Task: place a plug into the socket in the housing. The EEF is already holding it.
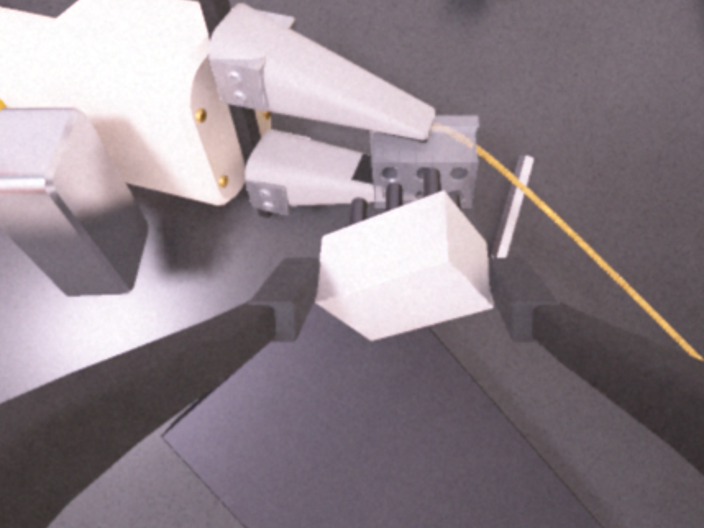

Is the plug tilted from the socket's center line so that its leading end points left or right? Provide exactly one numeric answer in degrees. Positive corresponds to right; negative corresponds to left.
0
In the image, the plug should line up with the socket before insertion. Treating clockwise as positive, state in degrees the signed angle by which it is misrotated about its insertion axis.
-31°
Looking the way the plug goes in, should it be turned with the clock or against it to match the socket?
With it
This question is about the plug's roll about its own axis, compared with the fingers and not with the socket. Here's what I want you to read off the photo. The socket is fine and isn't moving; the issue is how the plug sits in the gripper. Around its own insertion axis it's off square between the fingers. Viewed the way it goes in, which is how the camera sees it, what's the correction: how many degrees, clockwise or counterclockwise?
31 degrees clockwise
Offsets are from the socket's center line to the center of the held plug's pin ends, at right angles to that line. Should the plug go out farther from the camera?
Yes
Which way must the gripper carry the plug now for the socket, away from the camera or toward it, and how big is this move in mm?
Away from the camera, 24.6 mm.
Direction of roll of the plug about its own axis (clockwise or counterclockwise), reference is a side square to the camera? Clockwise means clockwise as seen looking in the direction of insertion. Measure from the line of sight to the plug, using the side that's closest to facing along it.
counterclockwise
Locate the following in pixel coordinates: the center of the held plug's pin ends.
(405, 200)
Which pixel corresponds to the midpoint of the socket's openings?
(424, 186)
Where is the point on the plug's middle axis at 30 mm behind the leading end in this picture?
(405, 289)
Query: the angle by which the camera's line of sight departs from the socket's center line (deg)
48 degrees
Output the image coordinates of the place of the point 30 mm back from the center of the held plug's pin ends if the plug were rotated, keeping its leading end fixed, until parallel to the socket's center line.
(405, 289)
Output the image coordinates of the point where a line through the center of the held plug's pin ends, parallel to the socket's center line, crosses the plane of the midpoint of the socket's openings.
(405, 135)
